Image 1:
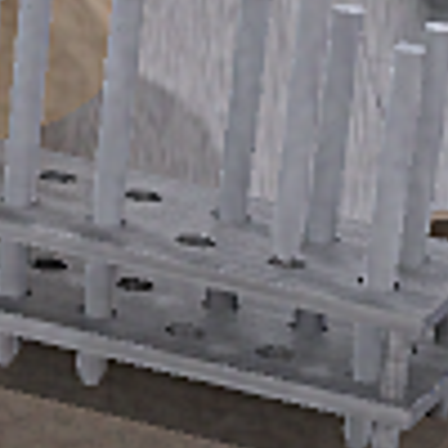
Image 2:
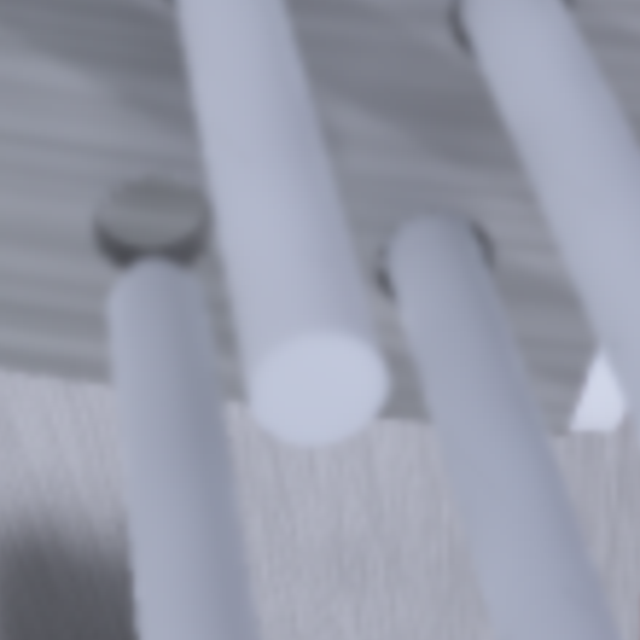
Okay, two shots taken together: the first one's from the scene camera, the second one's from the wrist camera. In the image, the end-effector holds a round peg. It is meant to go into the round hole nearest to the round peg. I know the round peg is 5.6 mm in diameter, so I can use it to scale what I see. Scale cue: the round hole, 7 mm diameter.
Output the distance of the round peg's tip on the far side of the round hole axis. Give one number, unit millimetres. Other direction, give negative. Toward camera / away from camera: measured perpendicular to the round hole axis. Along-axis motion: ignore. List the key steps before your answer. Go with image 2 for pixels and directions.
Image 2: tip at x=152, y=276, round hole at x=155, y=228
Image 1: tip at x=284, y=258, round hole at x=286, y=261
Let g be the gap along the axis, d the offset away from image 2's camera, and s the offset to the right in image 2
s ≈ -0.5 mm
In image 2 it looks 2.8 mm out along the axis: 0.51 g + 0.86 d = 2.8
In image 1 it looks 0.4 mm out along the axis: 0.95 g - 0.32 d + 0.01 s = 0.4
Solving: g = 1.3 mm, d = 2.5 mm
Answer: 2.5

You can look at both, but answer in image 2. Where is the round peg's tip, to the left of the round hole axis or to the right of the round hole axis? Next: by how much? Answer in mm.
0.5 mm left
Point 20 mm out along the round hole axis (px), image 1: x=300, y=153
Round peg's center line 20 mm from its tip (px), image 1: x=297, y=149
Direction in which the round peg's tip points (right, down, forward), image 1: [-0.12, 0.92, 0.38]
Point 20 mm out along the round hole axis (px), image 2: x=181, y=419
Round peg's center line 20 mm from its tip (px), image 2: x=178, y=472
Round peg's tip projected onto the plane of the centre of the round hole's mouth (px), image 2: x=151, y=264
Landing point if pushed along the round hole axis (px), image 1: x=283, y=265

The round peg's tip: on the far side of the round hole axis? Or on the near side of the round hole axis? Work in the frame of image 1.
Near side

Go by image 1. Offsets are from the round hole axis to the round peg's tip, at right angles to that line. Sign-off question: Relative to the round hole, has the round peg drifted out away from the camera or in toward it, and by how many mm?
In toward the camera, 2.5 mm
